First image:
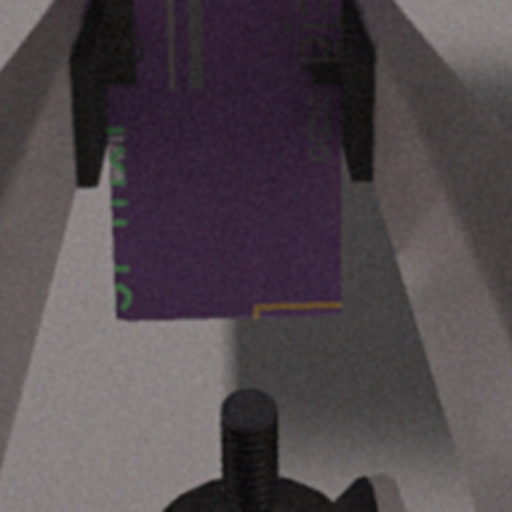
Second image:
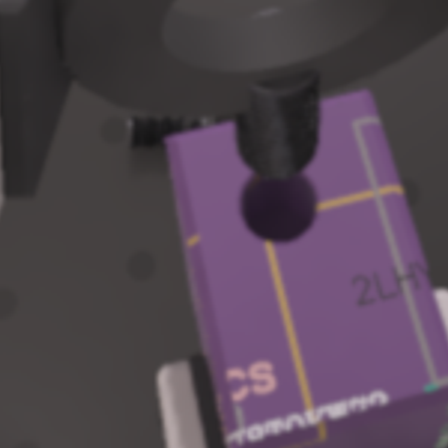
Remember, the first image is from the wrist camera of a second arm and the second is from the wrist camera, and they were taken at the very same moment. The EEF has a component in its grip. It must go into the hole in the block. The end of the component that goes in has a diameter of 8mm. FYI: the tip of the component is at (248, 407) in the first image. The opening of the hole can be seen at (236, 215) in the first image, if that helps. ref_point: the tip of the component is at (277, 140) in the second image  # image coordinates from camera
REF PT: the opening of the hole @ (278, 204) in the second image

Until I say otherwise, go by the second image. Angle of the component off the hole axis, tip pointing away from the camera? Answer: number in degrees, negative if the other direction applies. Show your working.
Tip at (277, 140)
20 mm back along its center line: (276, 36)
If it were straight, that would be at (276, 36)
The difference has a component of 0.0 px farther from the camera
At about 11.26 px/mm, that's 0.0 / 11.26 = 0.0 mm
Its rear end leans asin(0.0 / 20) = 0° that way
So: 0
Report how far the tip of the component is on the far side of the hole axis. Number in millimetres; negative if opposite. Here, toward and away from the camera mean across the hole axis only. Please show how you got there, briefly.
The second image: tip at (277, 140), hole at (278, 204)
The first image: tip at (248, 407), hole at (236, 215)
Let g be the gap along the axis, d the offset away from the second image's camera, and s the offset to the right in the second image
s ≈ -0.1 mm
In the second image it looks 5.6 mm out along the axis: 0.36 g + 0.93 d = 5.6
In the first image it looks 24.1 mm out along the axis: 0.88 g - 0.46 d + 0.13 s = 24.1
Solving: g = 25.4 mm, d = -3.8 mm
So: -3.8
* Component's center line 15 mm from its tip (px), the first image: (250, 506)
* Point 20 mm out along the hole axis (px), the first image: (239, 351)
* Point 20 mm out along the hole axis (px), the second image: (278, 126)
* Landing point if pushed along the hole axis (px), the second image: (277, 239)
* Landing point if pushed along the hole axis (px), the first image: (246, 229)
